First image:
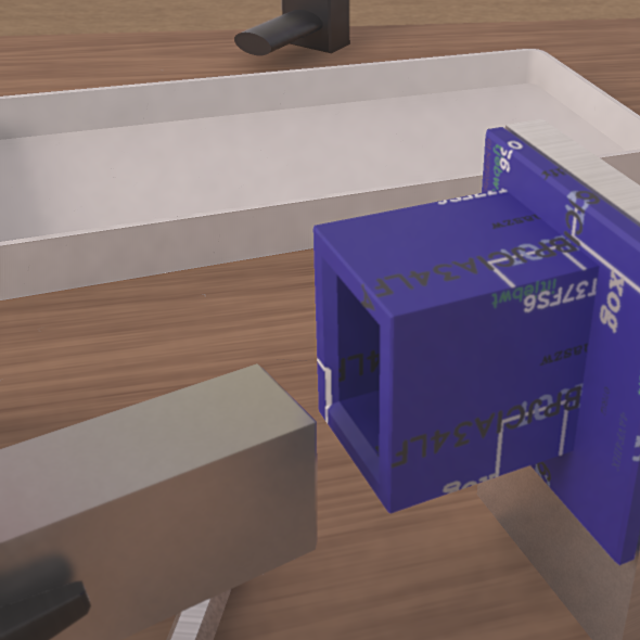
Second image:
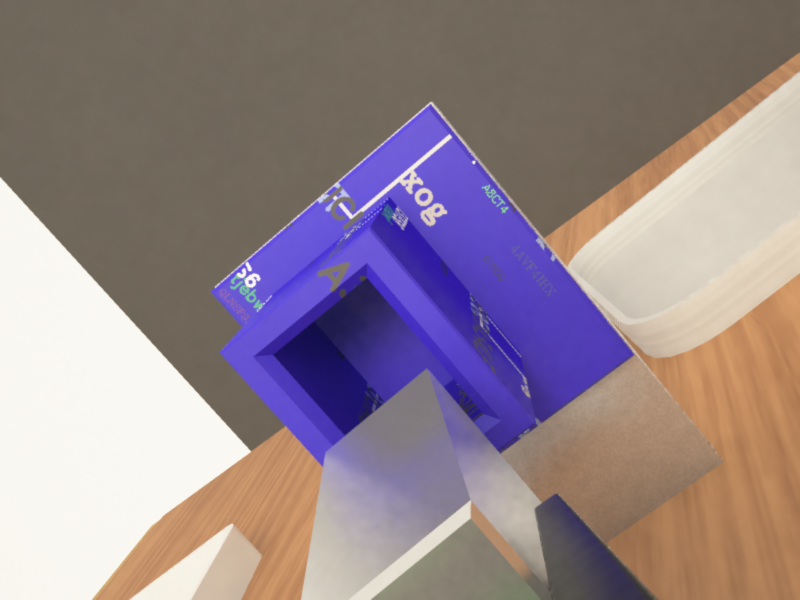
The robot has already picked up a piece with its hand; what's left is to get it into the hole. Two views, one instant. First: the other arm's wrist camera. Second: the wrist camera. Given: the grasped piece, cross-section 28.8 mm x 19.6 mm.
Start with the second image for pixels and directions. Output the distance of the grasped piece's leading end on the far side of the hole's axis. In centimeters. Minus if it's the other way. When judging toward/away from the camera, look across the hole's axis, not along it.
0.85
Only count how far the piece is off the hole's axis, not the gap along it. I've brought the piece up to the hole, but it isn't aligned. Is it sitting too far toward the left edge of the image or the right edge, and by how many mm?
The right edge, 11.5 mm
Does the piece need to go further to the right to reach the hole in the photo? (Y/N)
N
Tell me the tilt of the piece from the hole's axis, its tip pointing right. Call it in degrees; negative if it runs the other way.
-5
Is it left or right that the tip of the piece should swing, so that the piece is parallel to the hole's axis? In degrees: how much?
5 degrees right
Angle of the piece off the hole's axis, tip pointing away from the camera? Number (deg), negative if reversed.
7
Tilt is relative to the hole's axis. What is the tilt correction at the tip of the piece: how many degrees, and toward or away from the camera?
7° toward the camera
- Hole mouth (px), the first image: (350, 370)
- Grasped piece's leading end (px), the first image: (291, 455)
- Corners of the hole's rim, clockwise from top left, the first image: (326, 270), (375, 329), (374, 468), (329, 404)
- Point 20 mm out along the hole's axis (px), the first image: (239, 399)
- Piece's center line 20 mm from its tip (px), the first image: (183, 498)
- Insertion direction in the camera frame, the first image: [0.85, -0.22, 0.47]
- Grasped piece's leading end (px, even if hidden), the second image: (437, 479)
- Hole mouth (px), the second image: (377, 388)
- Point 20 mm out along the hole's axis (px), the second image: (364, 436)
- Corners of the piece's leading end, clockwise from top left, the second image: (334, 451), (425, 375), (539, 508), (448, 581)
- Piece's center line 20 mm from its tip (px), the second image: (449, 530)
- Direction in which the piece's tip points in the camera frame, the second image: [-0.04, -0.12, 0.99]
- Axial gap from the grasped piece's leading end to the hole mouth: 1.20 cm
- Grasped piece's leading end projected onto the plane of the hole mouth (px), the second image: (439, 447)
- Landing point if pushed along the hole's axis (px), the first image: (353, 436)
